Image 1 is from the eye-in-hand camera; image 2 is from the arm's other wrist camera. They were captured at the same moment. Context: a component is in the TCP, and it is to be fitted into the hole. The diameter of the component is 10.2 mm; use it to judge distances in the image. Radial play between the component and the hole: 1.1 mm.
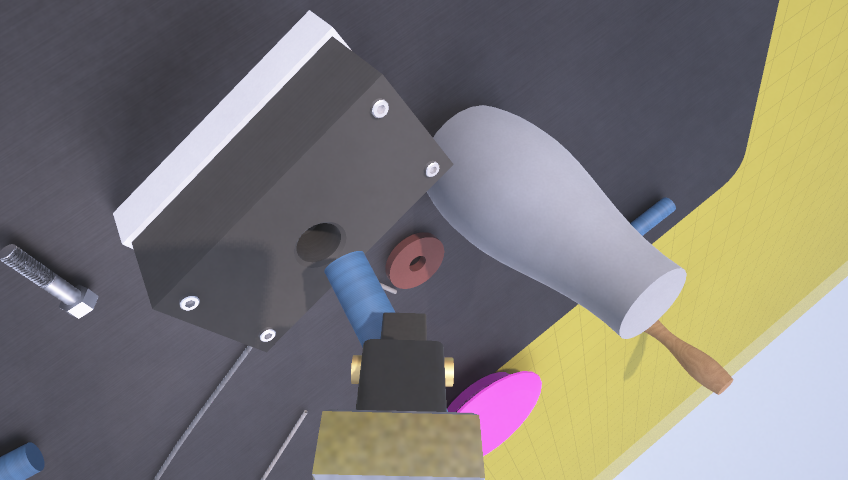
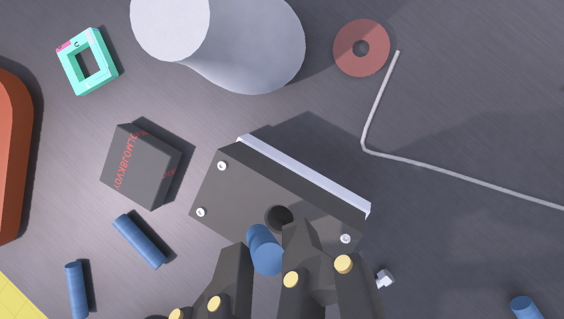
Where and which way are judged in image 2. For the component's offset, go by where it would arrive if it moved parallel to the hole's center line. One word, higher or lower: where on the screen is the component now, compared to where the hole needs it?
lower
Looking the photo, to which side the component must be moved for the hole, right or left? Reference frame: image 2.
Right
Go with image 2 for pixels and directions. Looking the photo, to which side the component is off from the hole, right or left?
Left
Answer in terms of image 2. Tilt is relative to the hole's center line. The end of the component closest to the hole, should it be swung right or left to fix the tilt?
It should be swung right.
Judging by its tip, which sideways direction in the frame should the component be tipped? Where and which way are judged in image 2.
Right
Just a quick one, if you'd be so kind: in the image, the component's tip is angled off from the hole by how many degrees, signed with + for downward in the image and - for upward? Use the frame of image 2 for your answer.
+14°
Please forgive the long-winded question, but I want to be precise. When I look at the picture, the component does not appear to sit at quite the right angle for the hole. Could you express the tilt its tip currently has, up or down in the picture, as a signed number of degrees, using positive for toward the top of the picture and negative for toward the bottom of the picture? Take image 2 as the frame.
-14°
